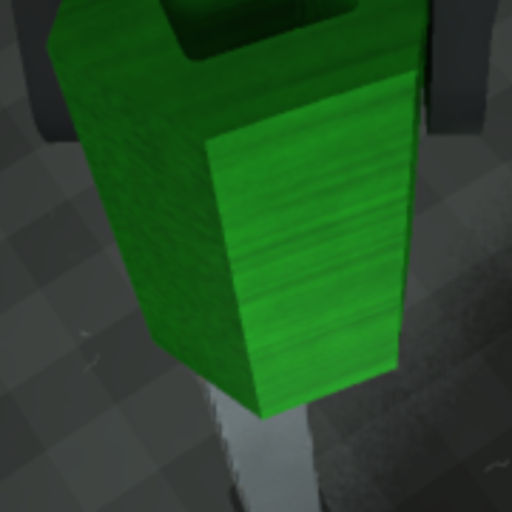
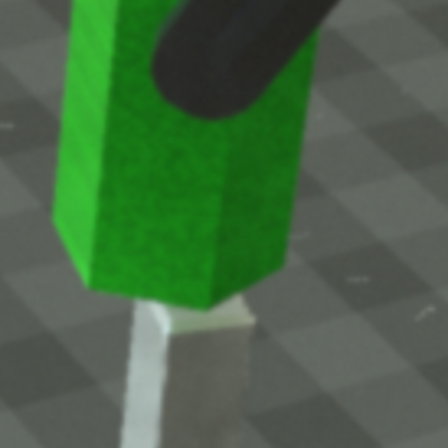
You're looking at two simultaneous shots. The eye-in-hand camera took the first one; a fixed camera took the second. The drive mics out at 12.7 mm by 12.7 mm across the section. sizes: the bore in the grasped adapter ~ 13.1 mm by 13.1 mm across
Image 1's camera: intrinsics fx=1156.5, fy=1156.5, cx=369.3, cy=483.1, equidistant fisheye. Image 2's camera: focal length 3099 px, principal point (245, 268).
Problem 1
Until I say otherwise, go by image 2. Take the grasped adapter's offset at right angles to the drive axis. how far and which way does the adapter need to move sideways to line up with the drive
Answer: 4.4 mm right

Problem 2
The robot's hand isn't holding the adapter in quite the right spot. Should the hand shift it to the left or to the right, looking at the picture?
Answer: It should shift it to the right.

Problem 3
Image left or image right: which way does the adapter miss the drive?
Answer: Image left

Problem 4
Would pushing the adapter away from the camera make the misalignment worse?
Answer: No

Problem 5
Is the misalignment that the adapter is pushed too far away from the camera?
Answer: No

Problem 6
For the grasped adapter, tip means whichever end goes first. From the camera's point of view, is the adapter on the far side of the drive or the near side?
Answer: The near side
